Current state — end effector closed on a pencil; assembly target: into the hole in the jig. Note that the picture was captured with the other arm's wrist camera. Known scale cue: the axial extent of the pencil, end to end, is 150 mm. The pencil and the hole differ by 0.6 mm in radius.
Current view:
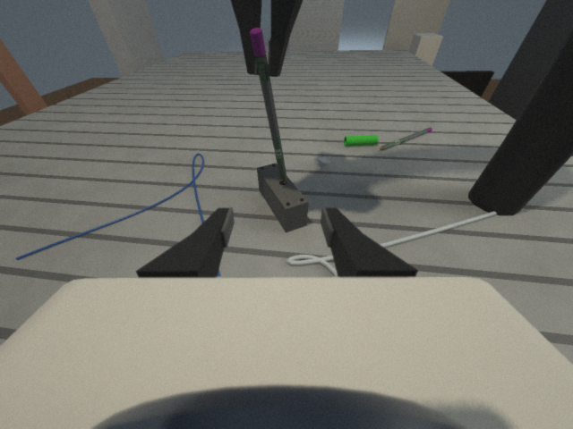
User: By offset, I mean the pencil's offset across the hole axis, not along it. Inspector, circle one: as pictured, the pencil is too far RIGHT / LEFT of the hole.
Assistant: Right

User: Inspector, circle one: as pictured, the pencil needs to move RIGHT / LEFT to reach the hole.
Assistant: Left

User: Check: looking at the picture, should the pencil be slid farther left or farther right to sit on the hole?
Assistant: Farther left

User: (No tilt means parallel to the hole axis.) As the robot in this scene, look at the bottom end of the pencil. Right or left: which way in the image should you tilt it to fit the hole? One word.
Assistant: left

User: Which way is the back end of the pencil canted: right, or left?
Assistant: It's canted left.

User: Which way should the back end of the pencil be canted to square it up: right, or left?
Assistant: It should be canted right.

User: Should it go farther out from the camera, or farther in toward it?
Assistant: Farther out from the camera, 3.6 mm.

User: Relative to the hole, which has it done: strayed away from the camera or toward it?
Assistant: toward

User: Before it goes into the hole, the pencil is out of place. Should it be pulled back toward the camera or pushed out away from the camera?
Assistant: Pushed out

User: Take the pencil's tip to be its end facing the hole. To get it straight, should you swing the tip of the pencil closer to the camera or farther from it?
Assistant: closer
